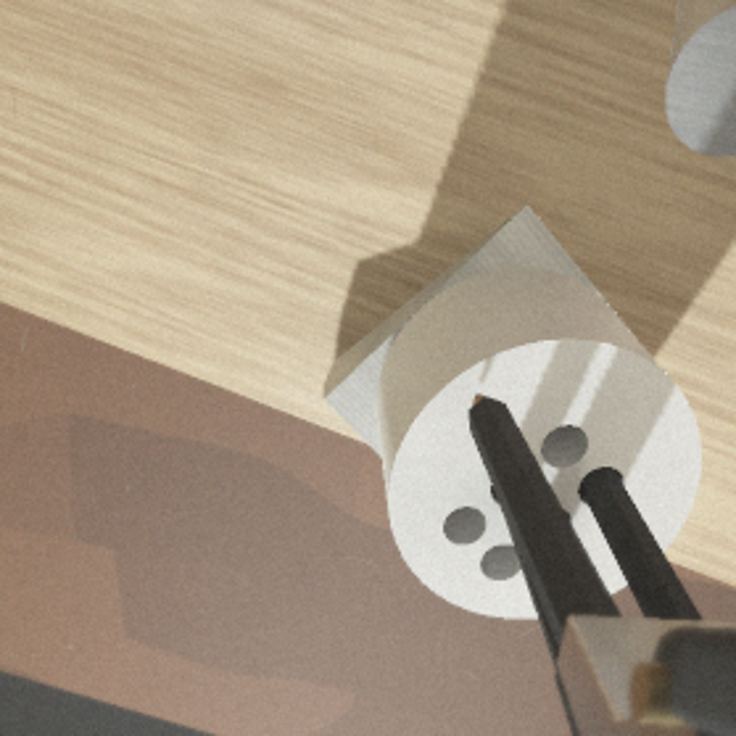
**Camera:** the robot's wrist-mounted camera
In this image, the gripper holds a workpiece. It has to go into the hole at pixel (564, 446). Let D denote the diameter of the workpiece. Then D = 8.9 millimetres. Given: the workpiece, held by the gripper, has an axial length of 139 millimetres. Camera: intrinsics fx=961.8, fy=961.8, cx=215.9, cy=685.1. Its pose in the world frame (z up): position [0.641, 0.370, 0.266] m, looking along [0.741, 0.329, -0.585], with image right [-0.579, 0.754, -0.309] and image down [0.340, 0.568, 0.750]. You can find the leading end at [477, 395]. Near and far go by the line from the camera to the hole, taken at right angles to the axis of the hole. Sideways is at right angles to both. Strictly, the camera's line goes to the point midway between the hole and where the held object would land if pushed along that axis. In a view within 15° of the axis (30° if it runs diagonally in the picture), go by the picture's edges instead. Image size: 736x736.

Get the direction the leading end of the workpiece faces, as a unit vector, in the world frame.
[0.38, 0.03, -0.92]
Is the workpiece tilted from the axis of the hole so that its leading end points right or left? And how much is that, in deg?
left, 1.8°
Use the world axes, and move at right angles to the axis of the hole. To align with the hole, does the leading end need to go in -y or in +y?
+y
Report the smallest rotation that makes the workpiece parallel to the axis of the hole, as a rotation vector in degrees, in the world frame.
[-2, 3, -1]
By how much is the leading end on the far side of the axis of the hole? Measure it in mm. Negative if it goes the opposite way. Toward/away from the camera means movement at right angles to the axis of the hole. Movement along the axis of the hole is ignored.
-21.8
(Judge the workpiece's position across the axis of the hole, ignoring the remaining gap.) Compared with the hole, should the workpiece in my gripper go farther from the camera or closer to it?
It should go farther from the camera.
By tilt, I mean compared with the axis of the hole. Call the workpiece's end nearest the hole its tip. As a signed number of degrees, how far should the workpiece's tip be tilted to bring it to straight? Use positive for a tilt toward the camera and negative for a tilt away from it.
+3.3°
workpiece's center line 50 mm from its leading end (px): [515, 474]
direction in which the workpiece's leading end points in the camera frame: [0.09, -0.54, 0.84]
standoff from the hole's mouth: 1.1 mm
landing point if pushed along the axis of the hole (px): [476, 393]
